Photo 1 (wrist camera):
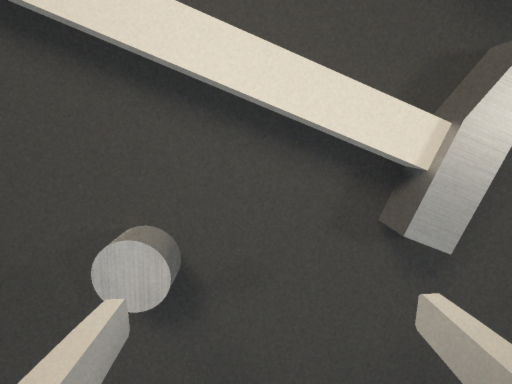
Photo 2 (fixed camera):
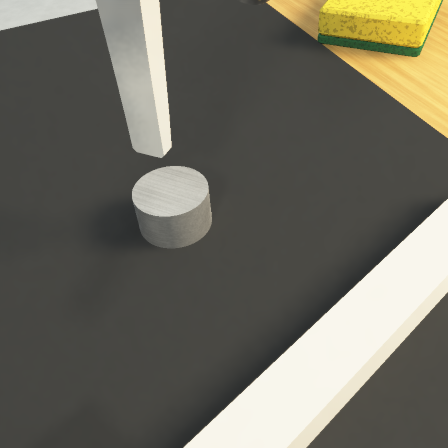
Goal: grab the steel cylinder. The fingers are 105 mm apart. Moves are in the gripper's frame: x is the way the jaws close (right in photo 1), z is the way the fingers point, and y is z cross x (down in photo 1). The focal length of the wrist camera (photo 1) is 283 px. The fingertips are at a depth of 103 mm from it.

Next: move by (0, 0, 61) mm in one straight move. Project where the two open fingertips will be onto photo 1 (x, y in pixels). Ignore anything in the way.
(172, 247) and (354, 245)

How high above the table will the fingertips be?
-15 mm

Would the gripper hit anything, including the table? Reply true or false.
true

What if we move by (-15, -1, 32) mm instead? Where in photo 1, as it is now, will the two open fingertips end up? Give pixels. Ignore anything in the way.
(123, 271) and (346, 268)

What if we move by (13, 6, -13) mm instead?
(153, 357) and (475, 349)
